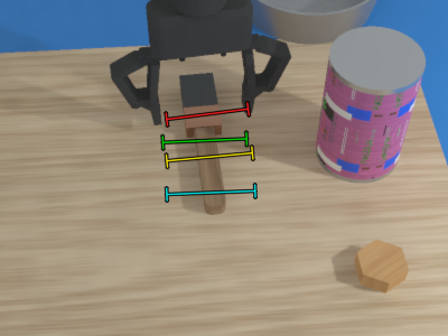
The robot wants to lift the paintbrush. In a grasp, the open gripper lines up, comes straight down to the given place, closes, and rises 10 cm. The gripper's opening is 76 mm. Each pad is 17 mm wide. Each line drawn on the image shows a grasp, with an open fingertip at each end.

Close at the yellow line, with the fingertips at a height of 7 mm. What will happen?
It's held firmly, and lifts cleanly.
